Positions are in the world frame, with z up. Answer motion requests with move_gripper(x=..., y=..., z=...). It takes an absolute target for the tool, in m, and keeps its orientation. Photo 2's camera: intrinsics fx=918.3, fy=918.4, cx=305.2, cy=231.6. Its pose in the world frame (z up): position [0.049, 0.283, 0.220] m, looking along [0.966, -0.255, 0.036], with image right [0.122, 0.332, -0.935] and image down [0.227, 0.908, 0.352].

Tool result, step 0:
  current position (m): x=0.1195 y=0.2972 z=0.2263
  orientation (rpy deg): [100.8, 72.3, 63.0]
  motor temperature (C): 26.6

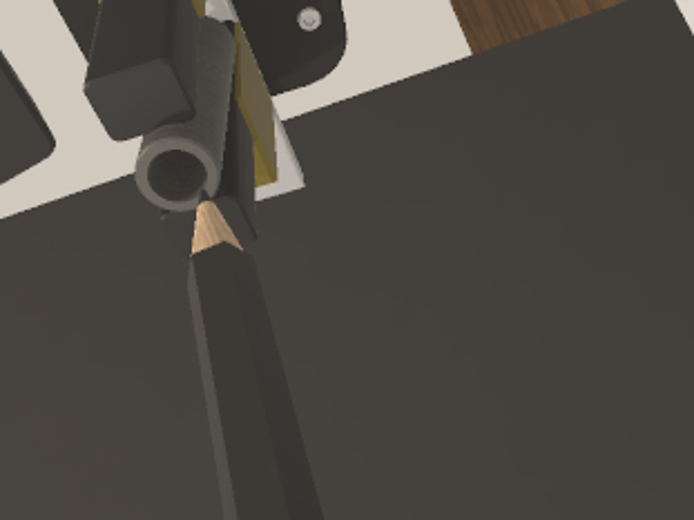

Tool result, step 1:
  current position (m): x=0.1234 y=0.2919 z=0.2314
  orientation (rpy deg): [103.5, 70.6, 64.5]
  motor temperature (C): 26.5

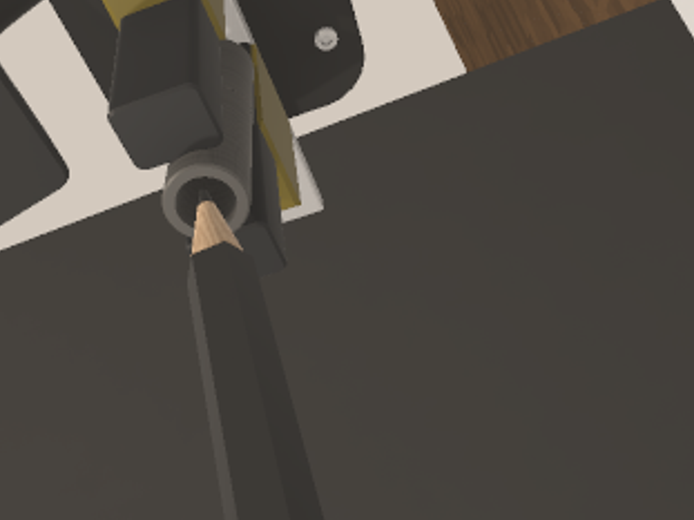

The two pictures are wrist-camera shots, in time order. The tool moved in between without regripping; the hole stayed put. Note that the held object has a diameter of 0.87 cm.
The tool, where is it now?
x=0.1234 y=0.2919 z=0.2314
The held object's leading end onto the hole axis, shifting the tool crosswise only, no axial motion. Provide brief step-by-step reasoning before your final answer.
Now at x=0.1234 y=0.2919 z=0.2314
Move by x=0.0040 y=0.0035 z=0.0020
x: 0.1234 + 0.0040 = 0.1274
y: 0.2919 + 0.0035 = 0.2954
z: 0.2314 + 0.0020 = 0.2334
Answer: move_gripper(x=0.1274, y=0.2954, z=0.2334)
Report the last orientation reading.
[103.5, 70.6, 64.5]
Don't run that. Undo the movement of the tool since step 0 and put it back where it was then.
move_gripper(x=0.1195, y=0.2972, z=0.2263)
